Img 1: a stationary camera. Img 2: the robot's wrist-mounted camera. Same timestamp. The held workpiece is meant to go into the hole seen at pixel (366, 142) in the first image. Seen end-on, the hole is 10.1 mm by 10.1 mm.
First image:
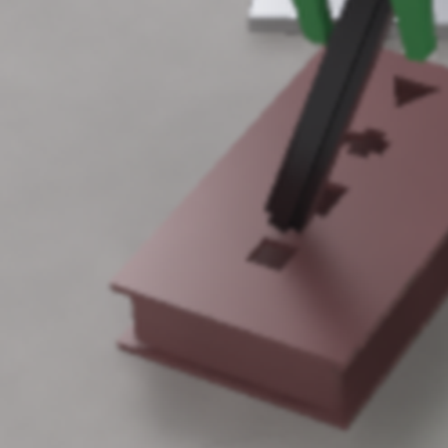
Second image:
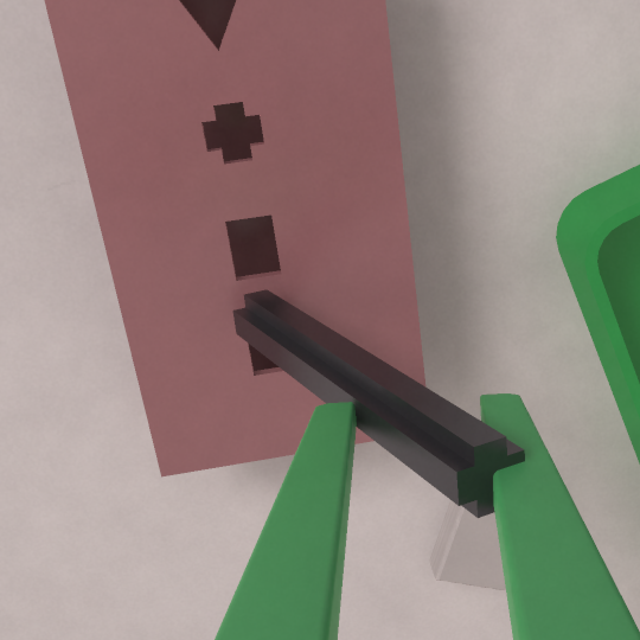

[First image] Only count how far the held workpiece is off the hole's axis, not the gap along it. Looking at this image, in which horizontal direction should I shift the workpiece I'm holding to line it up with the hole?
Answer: To the right.
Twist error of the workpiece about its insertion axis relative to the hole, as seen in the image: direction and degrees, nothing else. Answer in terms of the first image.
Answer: clockwise 2°
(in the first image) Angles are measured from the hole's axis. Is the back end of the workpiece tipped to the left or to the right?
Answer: right
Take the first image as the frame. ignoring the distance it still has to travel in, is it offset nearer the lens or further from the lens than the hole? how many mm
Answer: nearer the lens, 27.6 mm
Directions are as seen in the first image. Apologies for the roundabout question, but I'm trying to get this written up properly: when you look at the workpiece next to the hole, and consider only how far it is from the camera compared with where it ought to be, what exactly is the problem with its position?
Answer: It's too close to the camera
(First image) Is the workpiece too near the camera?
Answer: Yes
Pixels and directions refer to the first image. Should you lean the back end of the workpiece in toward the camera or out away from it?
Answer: away
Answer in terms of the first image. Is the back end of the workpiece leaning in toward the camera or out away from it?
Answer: toward
